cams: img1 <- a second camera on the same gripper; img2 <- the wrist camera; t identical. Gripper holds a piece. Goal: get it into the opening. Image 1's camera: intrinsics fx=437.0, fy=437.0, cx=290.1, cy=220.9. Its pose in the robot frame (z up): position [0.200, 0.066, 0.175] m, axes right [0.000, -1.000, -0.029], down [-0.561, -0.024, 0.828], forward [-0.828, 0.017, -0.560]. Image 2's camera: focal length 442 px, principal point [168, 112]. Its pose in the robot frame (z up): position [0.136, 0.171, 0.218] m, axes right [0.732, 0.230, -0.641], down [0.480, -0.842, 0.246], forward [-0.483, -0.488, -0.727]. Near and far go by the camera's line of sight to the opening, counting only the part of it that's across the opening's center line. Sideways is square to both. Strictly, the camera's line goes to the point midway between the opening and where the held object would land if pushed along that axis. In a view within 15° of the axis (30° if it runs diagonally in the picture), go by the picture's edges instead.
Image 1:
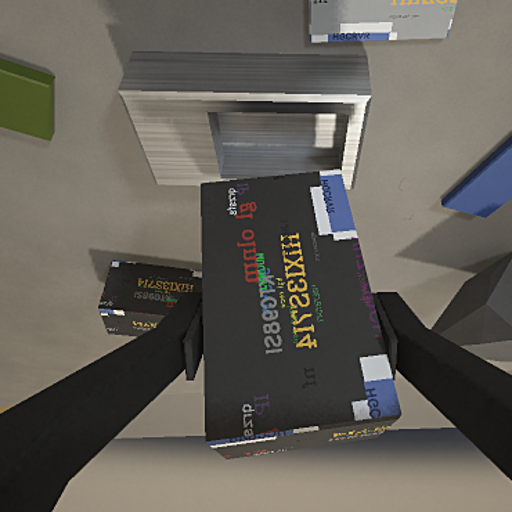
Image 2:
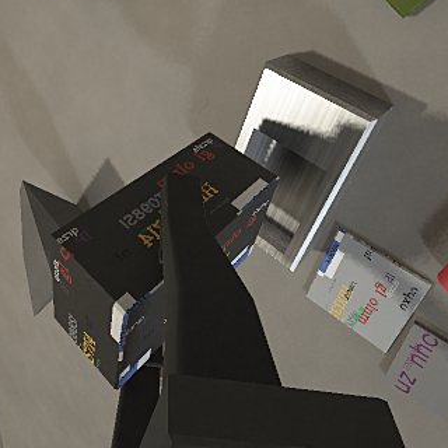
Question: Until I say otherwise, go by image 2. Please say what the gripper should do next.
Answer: Tilt the piece's tail end 3 deg toward the top of the picture and 9 deg toward the viewer, pivoting on its tip. Shift the piece 8 mm toward the bottom of the picture and 2 mm toward the viewer. Then slide it straight in.
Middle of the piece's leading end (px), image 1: [272, 204]
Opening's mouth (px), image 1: [279, 149]
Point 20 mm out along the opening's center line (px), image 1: [276, 200]
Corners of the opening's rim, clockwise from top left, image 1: [207, 111], [349, 114], [339, 181], [220, 178]
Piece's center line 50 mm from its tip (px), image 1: [294, 366]
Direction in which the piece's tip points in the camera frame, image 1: [-0.13, -0.83, 0.55]
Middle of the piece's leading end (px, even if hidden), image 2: [231, 193]
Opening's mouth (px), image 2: [269, 192]
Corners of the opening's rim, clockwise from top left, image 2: [253, 127], [327, 171], [283, 254], [221, 208]
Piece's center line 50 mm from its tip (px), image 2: [130, 278]
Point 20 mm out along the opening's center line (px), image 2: [241, 214]
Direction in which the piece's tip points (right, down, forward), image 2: [0.68, -0.37, 0.64]
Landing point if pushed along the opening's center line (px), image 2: [253, 177]
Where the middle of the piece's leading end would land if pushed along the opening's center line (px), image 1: [275, 165]

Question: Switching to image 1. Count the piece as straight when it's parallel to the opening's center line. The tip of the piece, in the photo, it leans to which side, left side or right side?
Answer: left

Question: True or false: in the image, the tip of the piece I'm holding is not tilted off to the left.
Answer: False
